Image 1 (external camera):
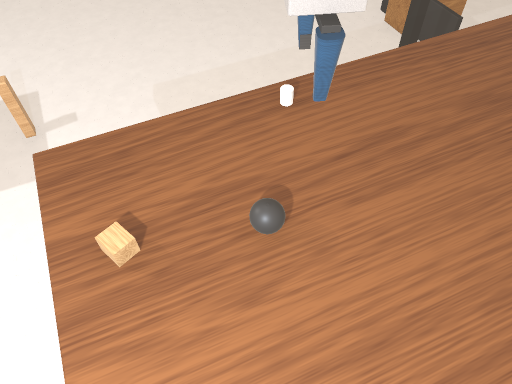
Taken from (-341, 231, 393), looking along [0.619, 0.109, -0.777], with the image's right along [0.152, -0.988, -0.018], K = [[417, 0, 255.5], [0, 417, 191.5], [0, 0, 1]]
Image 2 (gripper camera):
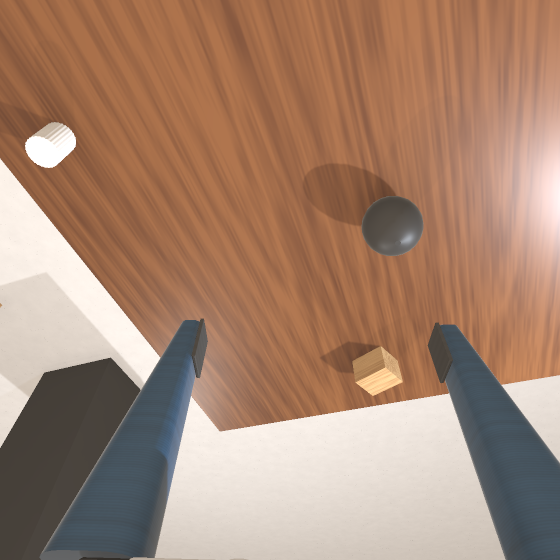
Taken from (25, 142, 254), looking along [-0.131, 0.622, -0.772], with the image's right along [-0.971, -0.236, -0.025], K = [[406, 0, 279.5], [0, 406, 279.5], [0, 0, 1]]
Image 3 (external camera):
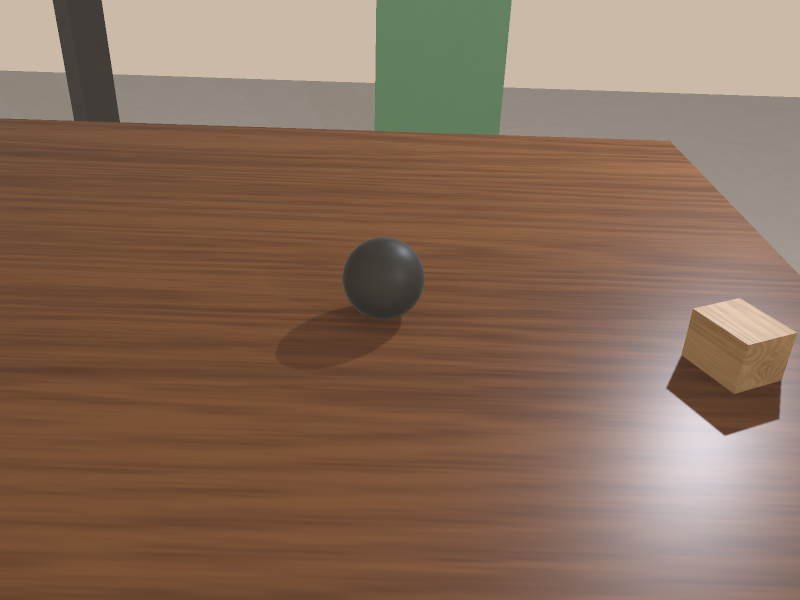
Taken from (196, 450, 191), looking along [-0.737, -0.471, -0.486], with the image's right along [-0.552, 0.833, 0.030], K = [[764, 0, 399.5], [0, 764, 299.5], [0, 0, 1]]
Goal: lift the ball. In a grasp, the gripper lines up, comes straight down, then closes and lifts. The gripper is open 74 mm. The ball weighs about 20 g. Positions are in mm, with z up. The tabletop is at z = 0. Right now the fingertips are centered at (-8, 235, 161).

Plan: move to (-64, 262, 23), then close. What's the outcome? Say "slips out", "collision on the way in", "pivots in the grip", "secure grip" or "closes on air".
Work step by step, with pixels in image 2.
Open fingertips: (320, 219) and (434, 220)
Their height above the table: 23 mm
Way in: clear.
The fingers overlap it by 17 mm from their tips.
Width at the pads: 38 mm
Once gripped, the pads press on it about 10° from head-on.
Weight: about 20 g
Center of mass: (391, 226), 7 mm horizontally from the middle of where it's gripped
The pads can hold that.
Answer: secure grip

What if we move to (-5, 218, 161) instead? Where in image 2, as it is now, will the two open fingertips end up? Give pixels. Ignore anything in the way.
(203, 290) and (449, 294)

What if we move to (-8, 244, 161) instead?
(202, 347) and (418, 351)

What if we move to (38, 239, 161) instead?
(62, 312) and (292, 316)
